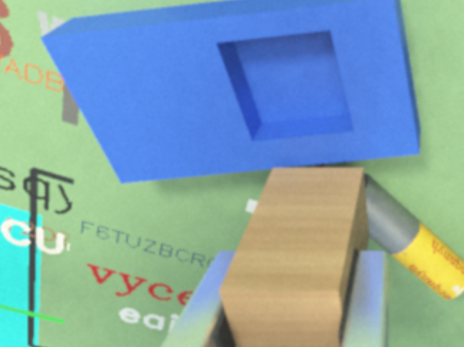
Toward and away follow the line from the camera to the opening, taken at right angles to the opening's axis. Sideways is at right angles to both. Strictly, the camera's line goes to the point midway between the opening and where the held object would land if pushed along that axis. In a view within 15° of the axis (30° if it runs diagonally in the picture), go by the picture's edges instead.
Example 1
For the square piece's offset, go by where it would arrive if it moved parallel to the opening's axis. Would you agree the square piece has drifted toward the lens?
No
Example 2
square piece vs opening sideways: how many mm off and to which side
18.5 mm, right
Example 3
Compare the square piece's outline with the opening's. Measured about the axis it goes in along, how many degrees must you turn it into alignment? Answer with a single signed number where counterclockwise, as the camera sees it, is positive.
+7 degrees
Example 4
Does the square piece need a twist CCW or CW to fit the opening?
It needs a 7° twist CCW.
